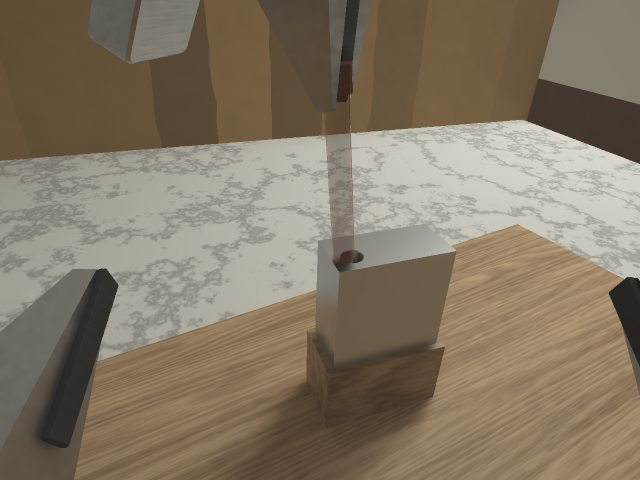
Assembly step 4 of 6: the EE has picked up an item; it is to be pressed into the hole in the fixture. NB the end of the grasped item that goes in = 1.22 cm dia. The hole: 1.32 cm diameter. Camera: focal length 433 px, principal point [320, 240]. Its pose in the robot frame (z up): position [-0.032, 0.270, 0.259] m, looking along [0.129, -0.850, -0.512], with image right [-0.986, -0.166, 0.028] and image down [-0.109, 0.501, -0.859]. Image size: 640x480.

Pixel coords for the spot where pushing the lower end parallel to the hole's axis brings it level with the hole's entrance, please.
[343, 261]
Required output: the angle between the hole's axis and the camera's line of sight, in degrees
57 deg
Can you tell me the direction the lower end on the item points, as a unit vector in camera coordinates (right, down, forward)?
[0.07, 0.87, 0.49]
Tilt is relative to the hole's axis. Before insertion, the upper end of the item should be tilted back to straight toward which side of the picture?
Right
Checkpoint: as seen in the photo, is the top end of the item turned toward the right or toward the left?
left
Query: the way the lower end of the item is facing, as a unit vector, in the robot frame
[-0.10, 0.01, -1.00]
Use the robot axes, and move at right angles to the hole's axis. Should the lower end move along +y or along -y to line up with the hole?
-y
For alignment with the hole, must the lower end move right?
Yes
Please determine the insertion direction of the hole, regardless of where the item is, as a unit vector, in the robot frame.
[0.00, 0.00, -1.00]
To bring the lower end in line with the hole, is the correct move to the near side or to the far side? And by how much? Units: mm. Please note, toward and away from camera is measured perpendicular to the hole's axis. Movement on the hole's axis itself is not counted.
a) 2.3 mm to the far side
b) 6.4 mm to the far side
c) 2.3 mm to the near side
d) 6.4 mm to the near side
b
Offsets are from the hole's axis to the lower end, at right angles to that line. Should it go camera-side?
No.
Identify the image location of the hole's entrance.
[351, 256]
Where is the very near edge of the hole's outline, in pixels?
[351, 262]
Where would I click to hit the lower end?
[344, 259]
